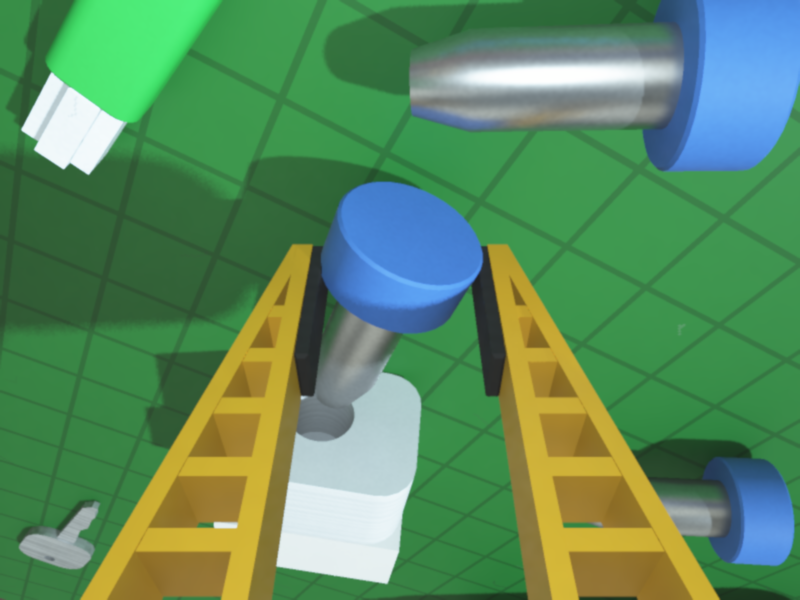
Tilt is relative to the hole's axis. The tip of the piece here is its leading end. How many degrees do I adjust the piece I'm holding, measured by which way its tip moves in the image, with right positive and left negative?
11°

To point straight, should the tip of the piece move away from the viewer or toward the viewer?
toward

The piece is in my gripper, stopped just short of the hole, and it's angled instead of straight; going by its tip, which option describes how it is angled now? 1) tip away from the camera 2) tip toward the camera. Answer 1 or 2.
1

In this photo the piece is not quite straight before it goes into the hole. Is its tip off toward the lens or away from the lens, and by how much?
Away from the lens, 2°

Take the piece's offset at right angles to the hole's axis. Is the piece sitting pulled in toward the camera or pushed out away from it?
Pulled in toward the camera, 1.3 mm.

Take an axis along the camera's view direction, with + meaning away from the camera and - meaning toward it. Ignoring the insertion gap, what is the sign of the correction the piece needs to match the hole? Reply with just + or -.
+

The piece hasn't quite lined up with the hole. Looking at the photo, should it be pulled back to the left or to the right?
It should be pulled back to the left.

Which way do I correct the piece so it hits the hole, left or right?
left
